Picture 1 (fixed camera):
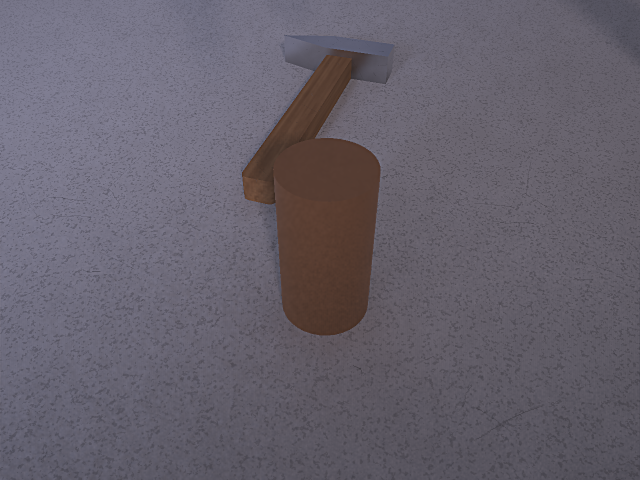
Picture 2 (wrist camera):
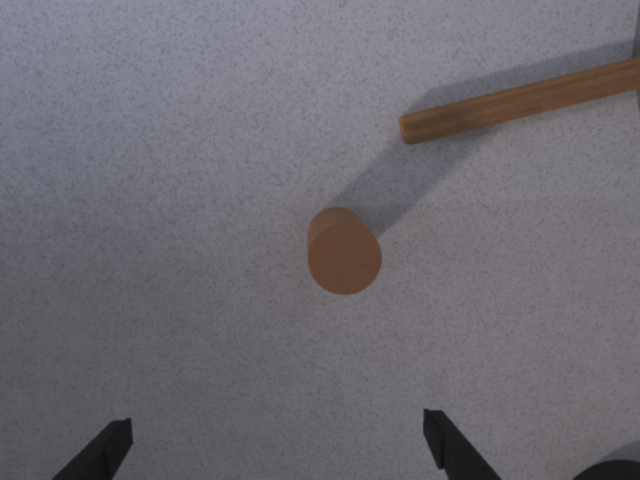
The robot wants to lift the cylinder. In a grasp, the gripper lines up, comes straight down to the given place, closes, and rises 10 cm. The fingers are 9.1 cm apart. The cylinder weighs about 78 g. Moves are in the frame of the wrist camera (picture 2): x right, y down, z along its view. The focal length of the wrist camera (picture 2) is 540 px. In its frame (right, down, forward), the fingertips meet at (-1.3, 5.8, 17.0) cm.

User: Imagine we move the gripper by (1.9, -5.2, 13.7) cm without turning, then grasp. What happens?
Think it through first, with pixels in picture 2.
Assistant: Open fingertips: (250, 252) and (410, 248)
Their height above the table: 4.8 cm
Way in: clear.
The fingers overlap it by 2.5 cm from their tips.
Width at the pads: 3.8 cm
Once gripped, the pads press on it head-on.
Weight: about 78 g
Center of mass: (340, 246), 0.0 cm horizontally from the middle of where it's gripped
The pads can hold that.
Answer: It's held firmly, and lifts cleanly.

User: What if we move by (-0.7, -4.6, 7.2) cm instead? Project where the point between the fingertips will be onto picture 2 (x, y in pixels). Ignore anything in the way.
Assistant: (274, 268)

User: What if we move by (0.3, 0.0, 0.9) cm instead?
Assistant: (290, 415)
